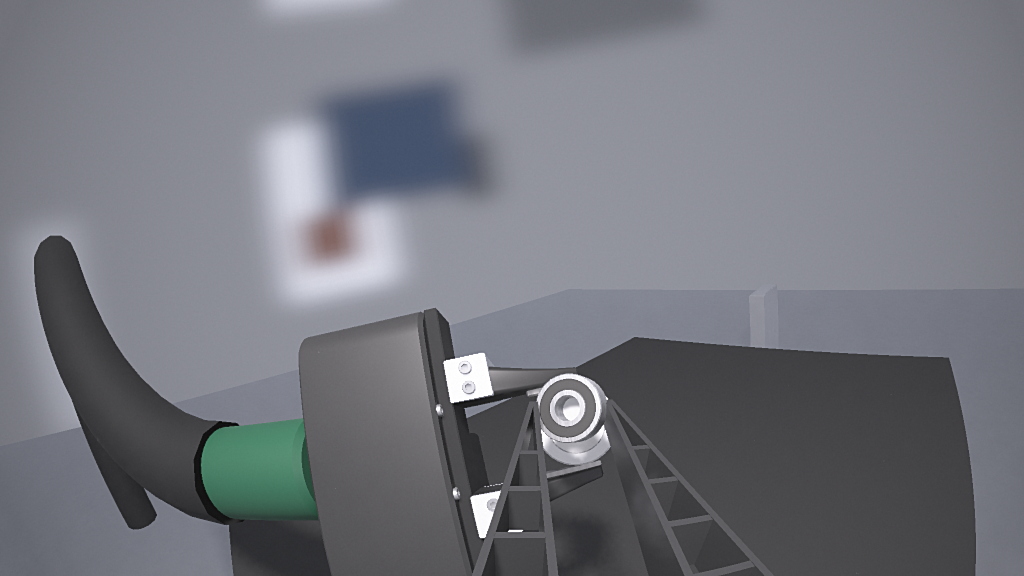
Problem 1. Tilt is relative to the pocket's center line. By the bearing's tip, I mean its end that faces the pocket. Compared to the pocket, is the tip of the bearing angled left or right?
Right.

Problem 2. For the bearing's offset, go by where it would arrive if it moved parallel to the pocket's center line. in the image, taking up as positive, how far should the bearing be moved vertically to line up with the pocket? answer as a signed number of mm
-5.2 mm

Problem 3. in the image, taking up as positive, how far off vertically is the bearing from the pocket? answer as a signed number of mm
+5.2 mm
